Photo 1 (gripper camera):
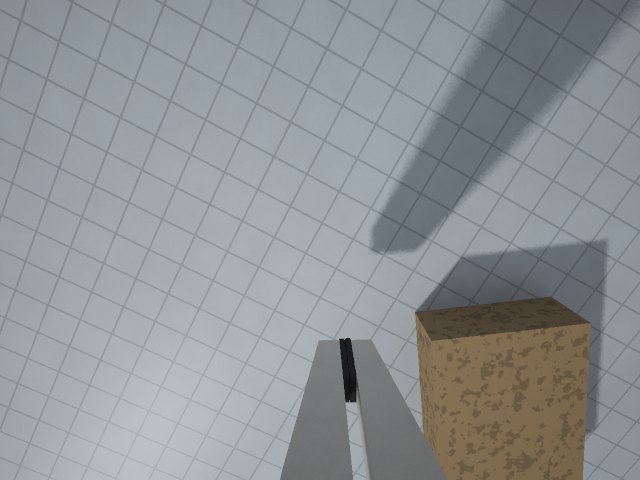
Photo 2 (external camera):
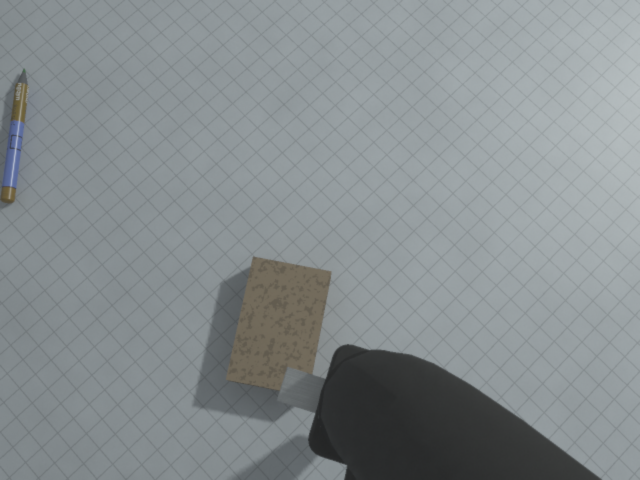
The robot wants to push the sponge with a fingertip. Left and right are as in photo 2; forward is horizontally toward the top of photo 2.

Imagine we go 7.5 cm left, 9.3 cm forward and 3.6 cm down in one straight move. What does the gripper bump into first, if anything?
The sponge
